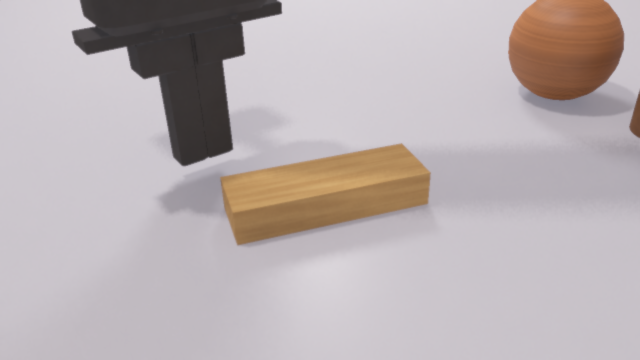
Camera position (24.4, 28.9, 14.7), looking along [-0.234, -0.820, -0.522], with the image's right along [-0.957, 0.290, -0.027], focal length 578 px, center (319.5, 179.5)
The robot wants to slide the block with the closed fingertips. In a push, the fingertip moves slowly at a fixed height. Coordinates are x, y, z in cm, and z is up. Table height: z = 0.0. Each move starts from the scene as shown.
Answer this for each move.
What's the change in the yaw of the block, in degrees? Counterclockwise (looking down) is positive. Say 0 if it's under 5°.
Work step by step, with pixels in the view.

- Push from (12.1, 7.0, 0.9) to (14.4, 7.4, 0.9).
Center of mass: (325, 190)
Path: (438, 158) to (398, 169)
The line of the push goes through the center of mass.
That leaves almost no lever to turn it.
Answer: 0

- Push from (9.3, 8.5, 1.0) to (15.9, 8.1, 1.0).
Center of mass: (325, 190)
Path: (507, 161) to (373, 180)
The line of the push goes through the center of mass.
That leaves almost no lever to turn it.
Answer: 0

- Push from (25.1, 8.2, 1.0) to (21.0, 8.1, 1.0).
Center of mass: (325, 190)
Path: (167, 218) to (264, 199)
Looking along the push, its line passes 0.1 cm right of the center of mass.
That leaves almost no lever to turn it.
Answer: 0
